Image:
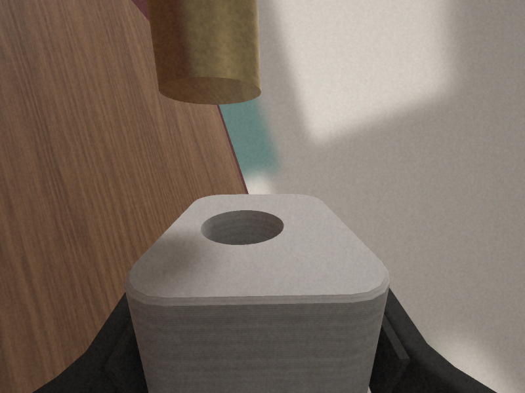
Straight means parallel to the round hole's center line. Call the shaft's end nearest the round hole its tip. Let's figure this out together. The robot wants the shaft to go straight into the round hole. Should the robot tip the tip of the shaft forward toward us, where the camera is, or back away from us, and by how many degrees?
Back away from us, 4 degrees.
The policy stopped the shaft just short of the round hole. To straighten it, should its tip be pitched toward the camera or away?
Its tip should be pitched away from the camera.
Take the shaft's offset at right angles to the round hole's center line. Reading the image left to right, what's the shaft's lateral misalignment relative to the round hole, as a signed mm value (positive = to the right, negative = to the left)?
-4.7 mm
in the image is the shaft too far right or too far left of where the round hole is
too far left
